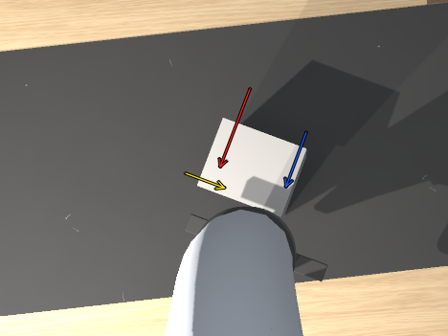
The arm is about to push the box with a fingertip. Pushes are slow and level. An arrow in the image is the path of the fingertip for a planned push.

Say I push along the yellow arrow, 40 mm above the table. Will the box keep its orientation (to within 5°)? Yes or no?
No
